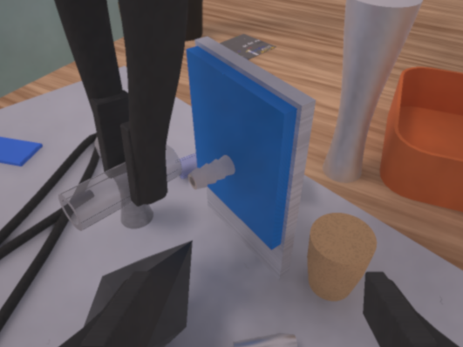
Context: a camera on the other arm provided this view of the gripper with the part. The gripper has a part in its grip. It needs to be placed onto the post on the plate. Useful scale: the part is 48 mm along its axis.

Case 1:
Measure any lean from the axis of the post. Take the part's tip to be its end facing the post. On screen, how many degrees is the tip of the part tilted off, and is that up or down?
4.5°, up
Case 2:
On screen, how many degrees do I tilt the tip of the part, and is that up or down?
4.5°, down
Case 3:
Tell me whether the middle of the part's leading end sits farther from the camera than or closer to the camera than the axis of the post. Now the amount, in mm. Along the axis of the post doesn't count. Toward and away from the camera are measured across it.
4 mm closer
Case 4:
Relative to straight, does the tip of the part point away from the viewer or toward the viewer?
away
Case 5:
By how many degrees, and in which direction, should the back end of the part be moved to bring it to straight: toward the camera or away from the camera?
9.1°, away from the camera
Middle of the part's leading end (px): [170, 160]
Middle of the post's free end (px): [192, 181]
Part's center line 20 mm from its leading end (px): [133, 179]
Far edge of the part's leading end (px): [163, 164]
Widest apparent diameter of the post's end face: 17 px
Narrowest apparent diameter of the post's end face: 6 px
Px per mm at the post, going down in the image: 2.1
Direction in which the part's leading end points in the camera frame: [0.66, -0.45, 0.60]
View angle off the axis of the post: 70.0°
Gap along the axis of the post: 7 mm
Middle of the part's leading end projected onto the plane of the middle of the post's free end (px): [183, 154]
